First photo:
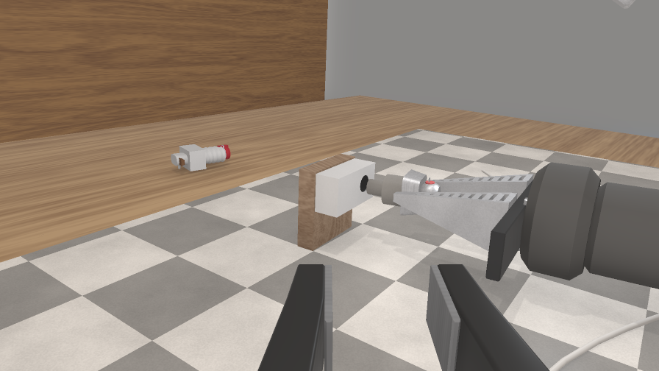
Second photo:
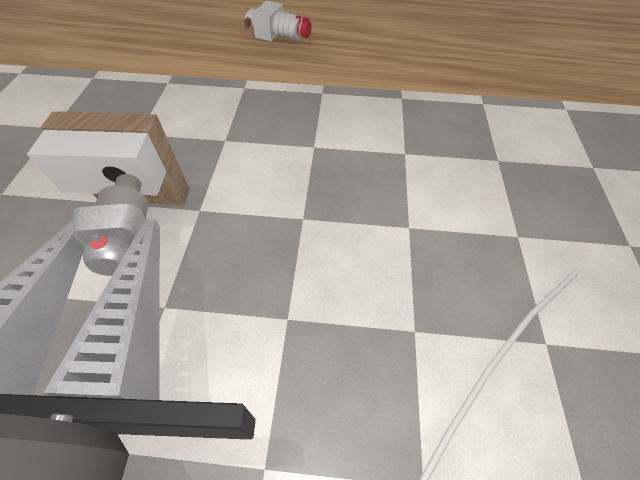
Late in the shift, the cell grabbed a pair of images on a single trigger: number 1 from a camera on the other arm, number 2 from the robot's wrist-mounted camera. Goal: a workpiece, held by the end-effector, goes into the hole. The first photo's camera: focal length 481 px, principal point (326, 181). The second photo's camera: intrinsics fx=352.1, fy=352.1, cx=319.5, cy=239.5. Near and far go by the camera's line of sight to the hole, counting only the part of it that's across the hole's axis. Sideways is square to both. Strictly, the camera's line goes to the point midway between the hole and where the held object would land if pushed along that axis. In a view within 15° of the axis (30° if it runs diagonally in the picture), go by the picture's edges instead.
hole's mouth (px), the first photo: (364, 183)
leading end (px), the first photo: (368, 186)
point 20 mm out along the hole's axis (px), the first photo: (394, 190)
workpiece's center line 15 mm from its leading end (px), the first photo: (392, 189)
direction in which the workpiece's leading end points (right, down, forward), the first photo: [-0.91, -0.14, 0.38]
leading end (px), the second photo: (129, 181)
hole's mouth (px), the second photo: (115, 175)
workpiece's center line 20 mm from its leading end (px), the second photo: (119, 218)
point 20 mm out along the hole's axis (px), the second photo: (97, 212)
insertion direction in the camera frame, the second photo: [0.04, -0.83, 0.55]
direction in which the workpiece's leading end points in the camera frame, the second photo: [-0.11, -0.82, 0.57]
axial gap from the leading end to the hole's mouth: 0.8 mm
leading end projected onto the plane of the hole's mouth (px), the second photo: (129, 180)
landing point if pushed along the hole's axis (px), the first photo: (367, 186)

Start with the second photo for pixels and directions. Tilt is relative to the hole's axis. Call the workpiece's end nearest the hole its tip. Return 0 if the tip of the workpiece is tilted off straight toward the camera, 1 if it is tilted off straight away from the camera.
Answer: 1

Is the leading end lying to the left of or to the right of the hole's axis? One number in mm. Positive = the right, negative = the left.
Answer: 5.4

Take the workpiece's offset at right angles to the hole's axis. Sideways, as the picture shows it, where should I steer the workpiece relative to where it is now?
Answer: Further left

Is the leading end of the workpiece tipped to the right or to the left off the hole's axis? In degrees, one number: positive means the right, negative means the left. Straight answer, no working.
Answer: -6
